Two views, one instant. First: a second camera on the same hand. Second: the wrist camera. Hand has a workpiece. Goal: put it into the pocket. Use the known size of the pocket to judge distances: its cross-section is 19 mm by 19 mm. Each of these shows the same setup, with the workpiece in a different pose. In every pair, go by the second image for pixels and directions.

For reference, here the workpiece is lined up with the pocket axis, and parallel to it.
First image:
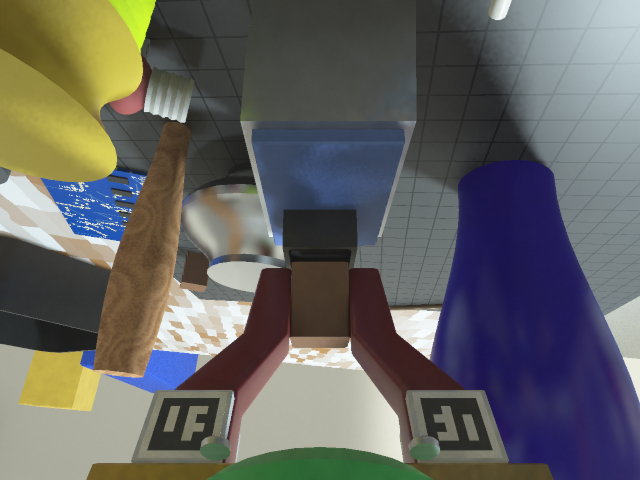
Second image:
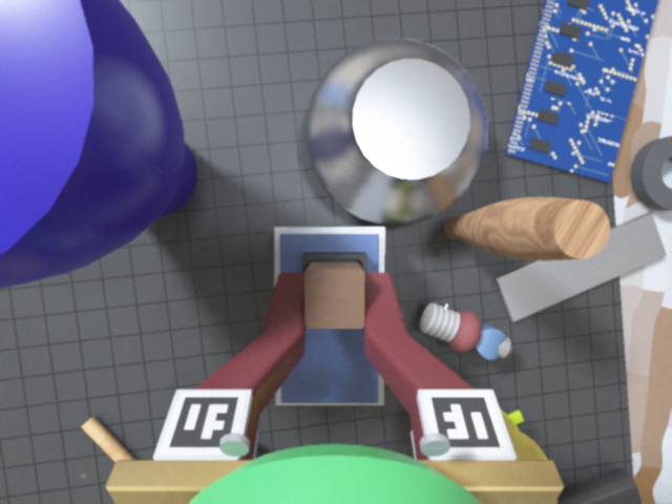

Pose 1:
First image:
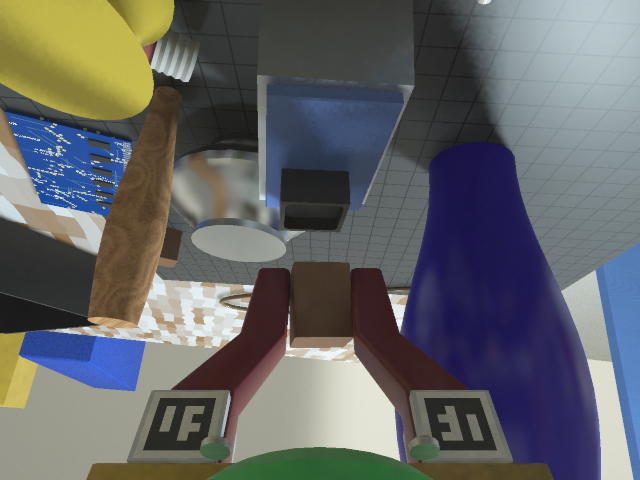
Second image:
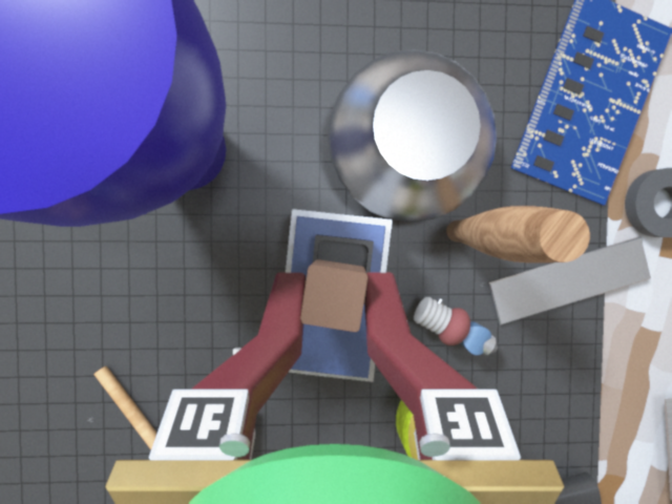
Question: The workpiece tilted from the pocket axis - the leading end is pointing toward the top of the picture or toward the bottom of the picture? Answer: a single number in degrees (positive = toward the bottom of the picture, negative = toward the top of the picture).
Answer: 0.3
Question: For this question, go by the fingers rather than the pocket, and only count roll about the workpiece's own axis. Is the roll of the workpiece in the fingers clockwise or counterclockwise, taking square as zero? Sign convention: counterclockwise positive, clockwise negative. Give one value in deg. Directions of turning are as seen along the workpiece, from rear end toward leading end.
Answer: -8.7
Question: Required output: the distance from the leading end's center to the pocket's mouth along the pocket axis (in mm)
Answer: 20.9 mm
